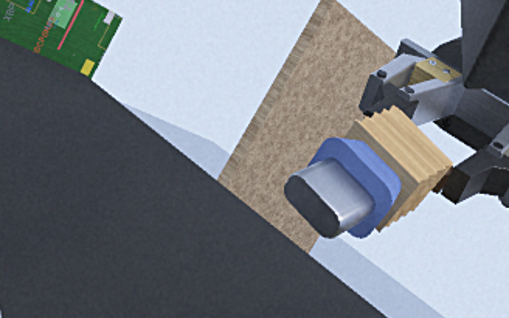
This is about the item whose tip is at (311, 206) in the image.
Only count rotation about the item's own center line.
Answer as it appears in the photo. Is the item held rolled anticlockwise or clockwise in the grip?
clockwise
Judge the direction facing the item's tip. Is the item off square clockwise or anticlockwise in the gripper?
clockwise
